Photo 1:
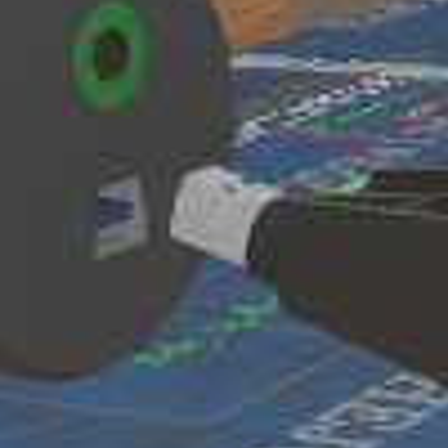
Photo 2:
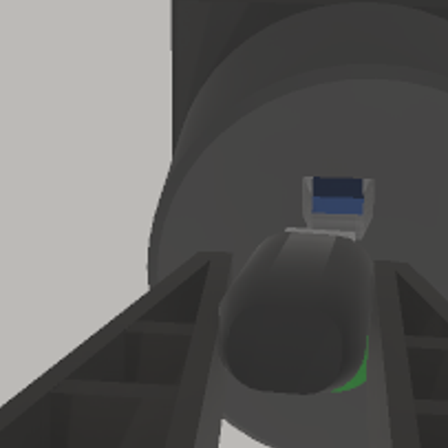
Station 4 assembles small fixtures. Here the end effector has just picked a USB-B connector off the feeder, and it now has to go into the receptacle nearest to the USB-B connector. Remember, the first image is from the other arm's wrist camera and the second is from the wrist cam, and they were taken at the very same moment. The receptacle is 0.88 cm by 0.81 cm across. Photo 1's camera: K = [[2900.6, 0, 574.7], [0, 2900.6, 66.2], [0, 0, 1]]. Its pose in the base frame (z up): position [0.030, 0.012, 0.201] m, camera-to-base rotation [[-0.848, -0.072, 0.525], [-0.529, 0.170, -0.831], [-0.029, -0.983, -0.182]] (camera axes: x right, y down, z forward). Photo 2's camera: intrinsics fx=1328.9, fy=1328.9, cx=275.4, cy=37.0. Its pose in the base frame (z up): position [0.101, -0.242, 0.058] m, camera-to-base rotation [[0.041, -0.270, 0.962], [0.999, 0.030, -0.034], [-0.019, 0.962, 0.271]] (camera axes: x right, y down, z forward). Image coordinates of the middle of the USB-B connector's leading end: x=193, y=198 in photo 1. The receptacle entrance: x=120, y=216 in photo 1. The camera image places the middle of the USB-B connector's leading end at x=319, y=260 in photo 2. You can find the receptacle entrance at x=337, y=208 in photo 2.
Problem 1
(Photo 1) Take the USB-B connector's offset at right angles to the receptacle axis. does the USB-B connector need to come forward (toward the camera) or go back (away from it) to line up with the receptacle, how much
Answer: forward, 1.2 mm
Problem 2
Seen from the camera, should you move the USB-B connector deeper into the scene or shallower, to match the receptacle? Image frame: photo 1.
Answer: Shallower
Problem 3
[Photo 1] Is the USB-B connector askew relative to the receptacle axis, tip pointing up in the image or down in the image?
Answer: up
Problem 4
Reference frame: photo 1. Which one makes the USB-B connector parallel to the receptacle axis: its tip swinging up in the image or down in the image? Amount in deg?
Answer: 13° down
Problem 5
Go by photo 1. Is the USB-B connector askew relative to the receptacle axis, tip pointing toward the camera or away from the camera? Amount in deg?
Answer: 8° toward
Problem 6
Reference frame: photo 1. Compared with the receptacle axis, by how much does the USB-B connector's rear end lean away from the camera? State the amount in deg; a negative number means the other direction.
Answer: 8
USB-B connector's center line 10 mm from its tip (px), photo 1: x=263, y=227
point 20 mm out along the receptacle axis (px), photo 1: x=254, y=233
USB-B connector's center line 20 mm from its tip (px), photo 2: x=305, y=295
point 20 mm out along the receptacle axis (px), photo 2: x=338, y=280
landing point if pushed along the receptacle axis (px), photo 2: x=320, y=227
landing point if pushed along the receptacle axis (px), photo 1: x=130, y=190
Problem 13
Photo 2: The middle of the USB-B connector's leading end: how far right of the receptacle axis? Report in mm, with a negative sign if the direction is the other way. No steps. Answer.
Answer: -2.1
